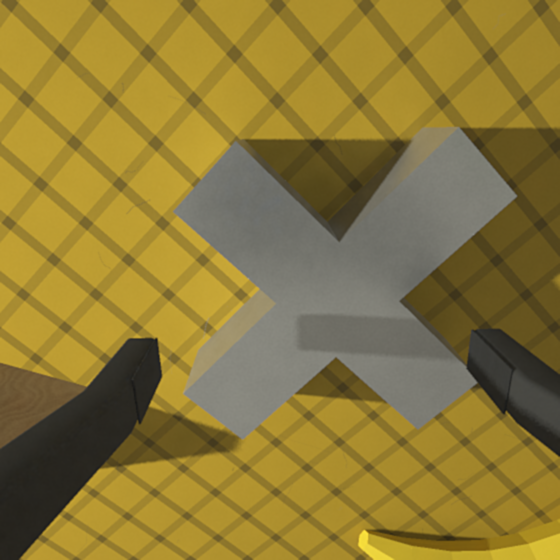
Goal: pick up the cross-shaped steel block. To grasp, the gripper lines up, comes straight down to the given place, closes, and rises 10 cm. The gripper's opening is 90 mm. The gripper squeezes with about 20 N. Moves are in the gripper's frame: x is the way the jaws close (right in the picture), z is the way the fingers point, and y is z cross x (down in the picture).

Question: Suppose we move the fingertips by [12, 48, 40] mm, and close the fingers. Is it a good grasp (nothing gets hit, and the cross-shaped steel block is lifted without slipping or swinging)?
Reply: No
